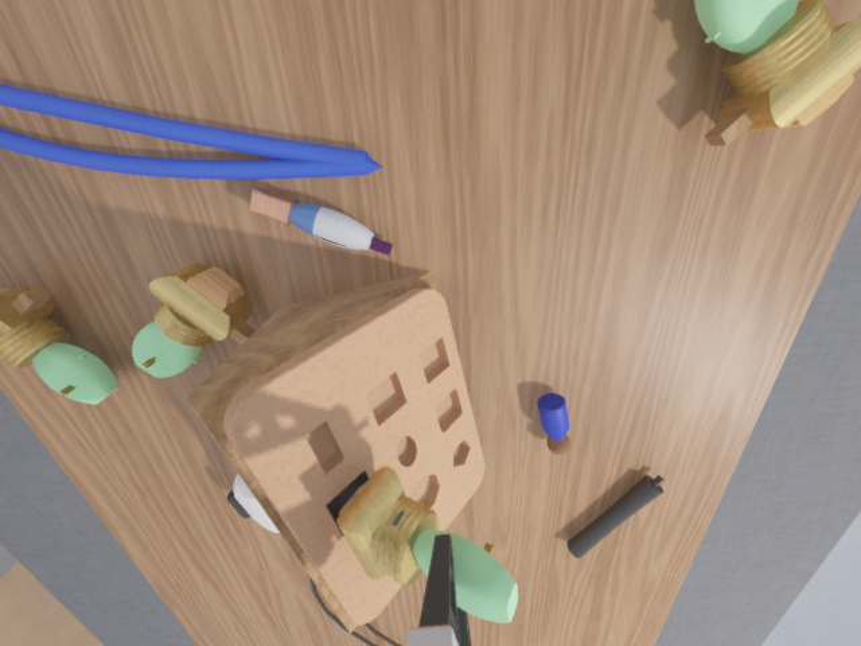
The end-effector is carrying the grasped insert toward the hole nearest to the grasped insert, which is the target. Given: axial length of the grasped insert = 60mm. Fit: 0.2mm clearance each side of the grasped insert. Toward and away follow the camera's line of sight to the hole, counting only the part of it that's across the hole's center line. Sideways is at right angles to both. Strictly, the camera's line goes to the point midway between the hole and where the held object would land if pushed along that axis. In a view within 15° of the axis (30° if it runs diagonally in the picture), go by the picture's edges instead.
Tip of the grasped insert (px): (353, 506)
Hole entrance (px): (354, 502)
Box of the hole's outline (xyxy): [328, 472, 377, 534]
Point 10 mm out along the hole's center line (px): (370, 516)
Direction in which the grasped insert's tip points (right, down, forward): [-0.83, -0.16, 0.53]
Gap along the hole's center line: 2 mm
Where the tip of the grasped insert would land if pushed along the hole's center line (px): (350, 503)
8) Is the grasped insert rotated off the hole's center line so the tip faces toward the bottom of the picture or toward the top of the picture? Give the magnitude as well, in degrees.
Down, 7°
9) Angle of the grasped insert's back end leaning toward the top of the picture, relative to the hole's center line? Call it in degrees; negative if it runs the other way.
+7
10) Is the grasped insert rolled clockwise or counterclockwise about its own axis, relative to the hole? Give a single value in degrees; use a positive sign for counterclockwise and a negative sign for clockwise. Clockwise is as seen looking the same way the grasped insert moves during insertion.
+1
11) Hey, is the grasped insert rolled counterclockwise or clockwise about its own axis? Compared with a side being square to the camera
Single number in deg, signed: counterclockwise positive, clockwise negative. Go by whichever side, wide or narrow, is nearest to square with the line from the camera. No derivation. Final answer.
-18
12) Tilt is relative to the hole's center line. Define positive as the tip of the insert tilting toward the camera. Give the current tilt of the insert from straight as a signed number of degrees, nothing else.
8
